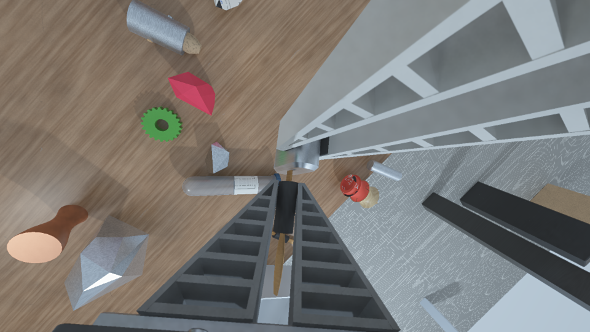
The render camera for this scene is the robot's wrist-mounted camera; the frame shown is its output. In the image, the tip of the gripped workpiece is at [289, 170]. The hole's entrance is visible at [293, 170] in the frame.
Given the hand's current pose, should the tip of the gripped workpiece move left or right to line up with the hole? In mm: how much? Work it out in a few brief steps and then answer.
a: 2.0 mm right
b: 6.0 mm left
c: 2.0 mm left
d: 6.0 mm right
Tip at [289, 170], hole at [293, 170]
Gap along the axis ≈ 1.3 mm
Pushed straight in, it lands at [290, 168]
Its miss has a component of 3.4 px left
Scale that way ≈ 1.71 px/mm
Offset = 3.4 / 1.71 = 2.0 mm
So: a
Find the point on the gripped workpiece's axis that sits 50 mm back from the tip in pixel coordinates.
[279, 263]
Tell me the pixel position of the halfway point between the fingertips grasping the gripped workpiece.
[287, 188]
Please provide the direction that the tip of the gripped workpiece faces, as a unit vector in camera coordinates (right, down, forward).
[0.10, -0.97, 0.20]
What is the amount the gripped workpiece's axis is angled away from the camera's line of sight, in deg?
80°
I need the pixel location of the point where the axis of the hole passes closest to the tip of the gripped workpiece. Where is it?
[293, 172]
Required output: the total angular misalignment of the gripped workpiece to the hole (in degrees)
1°
